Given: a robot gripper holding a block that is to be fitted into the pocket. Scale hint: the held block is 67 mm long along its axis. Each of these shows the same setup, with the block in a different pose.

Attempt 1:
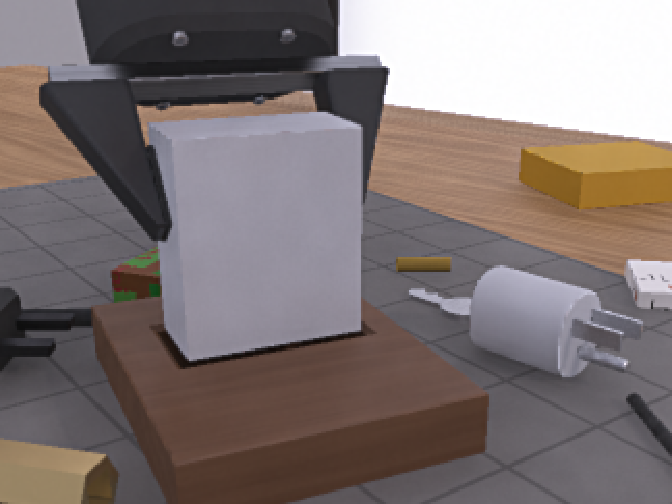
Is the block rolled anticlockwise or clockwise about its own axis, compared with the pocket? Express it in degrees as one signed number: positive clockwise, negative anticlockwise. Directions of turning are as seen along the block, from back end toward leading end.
0
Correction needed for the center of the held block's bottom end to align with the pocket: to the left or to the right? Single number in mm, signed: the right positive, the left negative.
0.0
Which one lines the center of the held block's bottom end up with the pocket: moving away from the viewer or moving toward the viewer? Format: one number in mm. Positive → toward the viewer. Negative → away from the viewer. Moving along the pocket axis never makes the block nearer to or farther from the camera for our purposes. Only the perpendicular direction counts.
0.0
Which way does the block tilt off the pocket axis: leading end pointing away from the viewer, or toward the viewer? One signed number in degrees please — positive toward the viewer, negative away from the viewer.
0

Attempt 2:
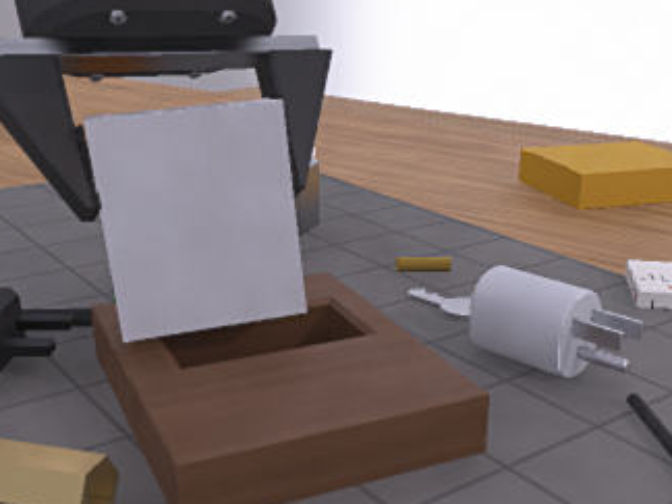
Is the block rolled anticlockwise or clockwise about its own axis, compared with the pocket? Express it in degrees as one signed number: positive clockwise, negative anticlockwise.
9
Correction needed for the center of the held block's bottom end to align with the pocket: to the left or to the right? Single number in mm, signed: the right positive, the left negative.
16.2
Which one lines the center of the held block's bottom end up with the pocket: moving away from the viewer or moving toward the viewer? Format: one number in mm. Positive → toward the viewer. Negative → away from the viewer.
3.8
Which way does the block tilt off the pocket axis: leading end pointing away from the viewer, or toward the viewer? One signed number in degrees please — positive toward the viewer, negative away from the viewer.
7

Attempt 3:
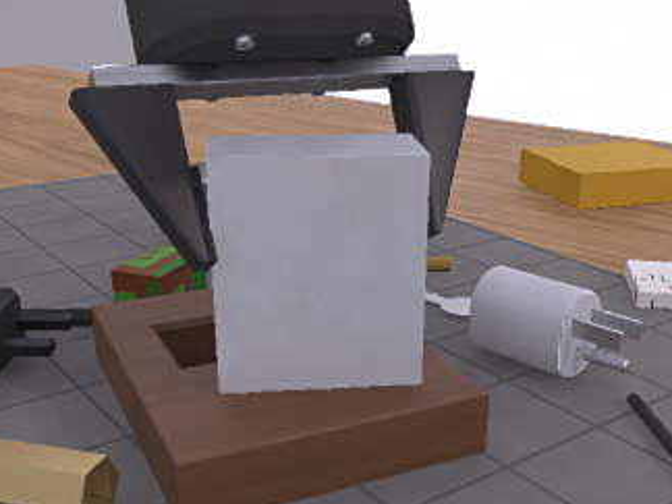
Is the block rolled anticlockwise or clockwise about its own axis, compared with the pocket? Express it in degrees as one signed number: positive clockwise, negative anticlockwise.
19
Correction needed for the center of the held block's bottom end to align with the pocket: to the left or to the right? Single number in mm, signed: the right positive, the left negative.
-17.0
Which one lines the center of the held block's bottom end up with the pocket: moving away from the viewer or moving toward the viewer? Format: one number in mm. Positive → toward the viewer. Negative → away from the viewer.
-30.6
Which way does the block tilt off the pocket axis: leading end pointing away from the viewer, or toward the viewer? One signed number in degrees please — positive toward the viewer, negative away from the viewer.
0

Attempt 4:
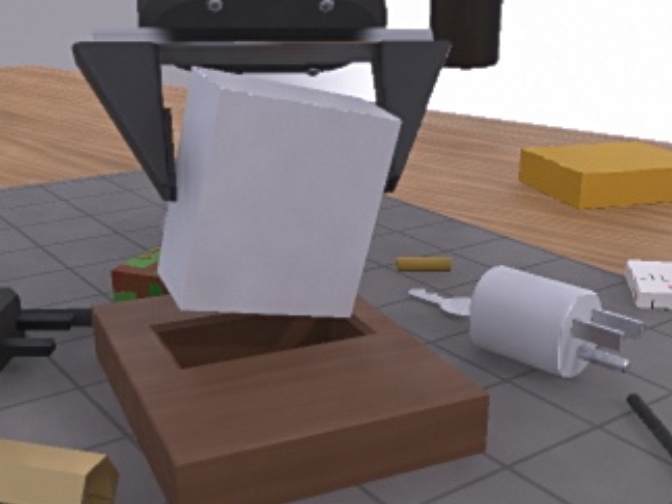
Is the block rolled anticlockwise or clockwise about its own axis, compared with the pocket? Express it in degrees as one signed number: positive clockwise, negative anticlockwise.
0
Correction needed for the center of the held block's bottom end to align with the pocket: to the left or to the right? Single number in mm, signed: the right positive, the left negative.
2.2
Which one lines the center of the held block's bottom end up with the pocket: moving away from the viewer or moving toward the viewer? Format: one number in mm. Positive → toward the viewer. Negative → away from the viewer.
3.4

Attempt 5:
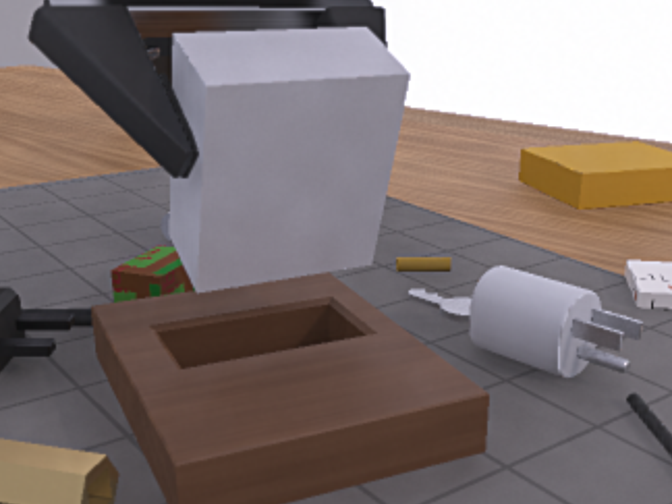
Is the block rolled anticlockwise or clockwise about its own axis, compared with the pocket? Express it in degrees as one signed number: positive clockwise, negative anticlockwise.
-1
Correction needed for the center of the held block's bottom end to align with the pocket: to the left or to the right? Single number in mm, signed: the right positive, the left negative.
-3.7
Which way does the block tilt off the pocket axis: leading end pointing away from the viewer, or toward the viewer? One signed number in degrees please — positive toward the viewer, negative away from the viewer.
-20

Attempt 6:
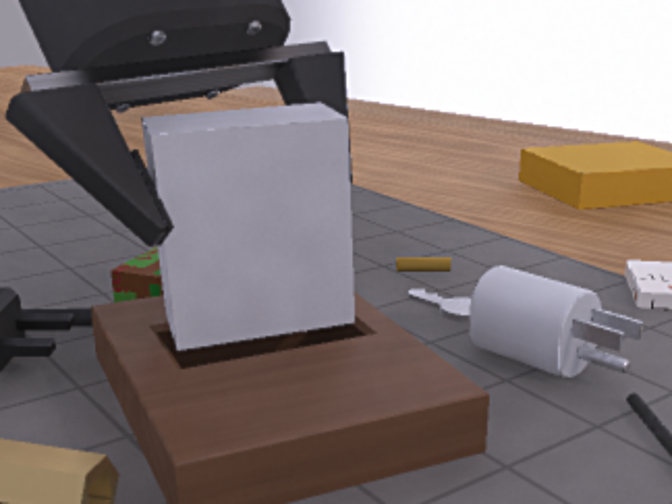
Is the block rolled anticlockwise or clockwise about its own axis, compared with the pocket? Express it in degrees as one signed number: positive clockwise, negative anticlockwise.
7
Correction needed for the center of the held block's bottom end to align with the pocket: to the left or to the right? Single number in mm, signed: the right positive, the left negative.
0.9
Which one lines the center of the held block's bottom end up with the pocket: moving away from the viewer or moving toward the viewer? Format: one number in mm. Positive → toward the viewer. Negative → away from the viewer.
4.5
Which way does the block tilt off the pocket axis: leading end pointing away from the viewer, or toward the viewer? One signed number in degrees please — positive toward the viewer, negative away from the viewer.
-1

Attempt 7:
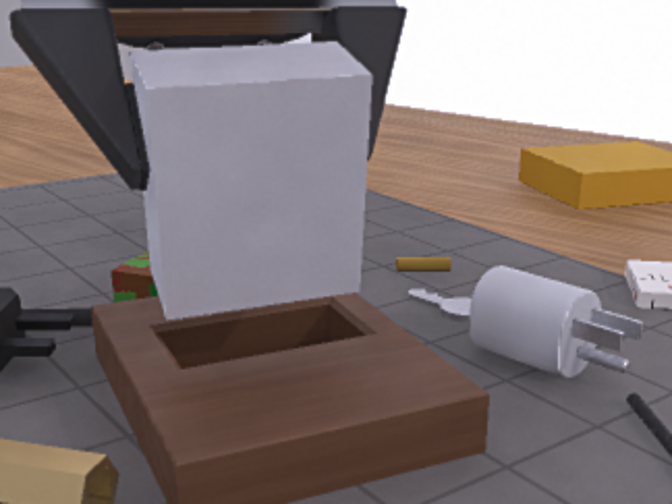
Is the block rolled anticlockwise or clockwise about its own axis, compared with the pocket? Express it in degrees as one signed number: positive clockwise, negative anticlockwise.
5
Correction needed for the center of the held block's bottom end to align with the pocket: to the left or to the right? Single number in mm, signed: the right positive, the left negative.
2.0
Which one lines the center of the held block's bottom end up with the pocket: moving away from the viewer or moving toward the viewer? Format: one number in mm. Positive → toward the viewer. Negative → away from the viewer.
-15.2
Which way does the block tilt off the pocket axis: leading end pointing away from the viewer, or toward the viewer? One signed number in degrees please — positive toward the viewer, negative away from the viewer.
-11

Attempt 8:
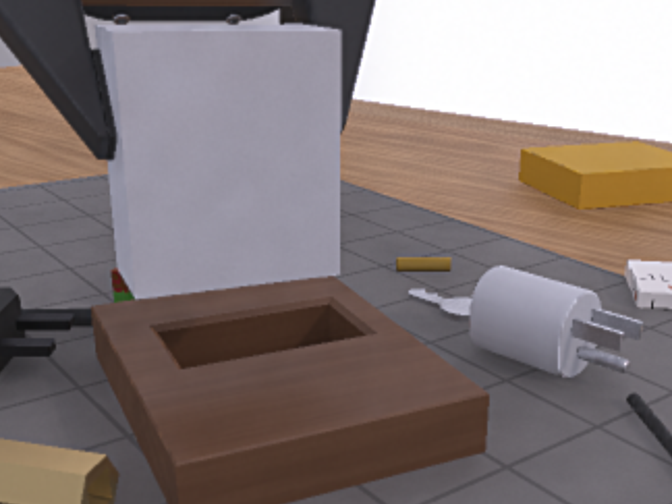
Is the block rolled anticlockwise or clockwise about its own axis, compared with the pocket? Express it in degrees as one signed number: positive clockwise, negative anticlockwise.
2
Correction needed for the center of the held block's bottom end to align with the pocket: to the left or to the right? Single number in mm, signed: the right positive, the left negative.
9.6
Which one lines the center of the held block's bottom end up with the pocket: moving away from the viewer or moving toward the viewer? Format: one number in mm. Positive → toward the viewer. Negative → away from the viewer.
-26.8
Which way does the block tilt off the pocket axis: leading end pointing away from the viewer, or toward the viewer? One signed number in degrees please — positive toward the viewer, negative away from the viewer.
1
